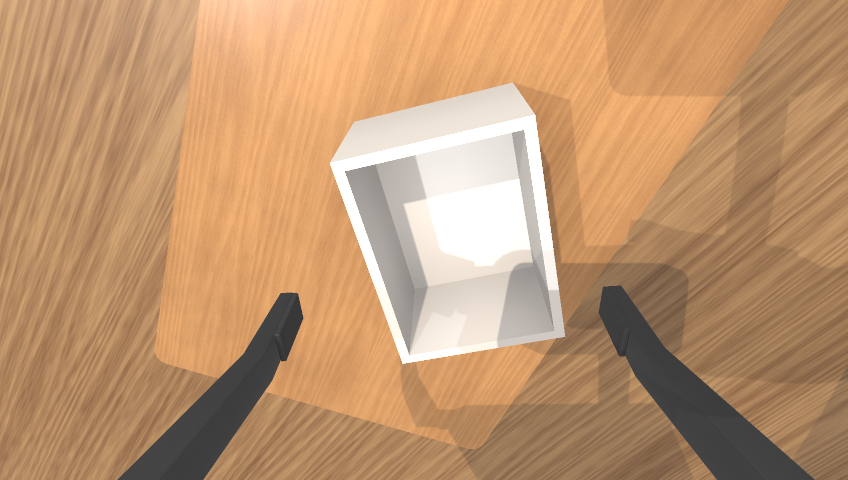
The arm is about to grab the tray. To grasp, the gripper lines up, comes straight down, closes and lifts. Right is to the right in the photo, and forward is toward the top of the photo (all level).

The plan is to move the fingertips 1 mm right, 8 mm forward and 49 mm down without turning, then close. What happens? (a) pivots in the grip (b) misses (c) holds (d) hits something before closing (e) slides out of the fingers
c
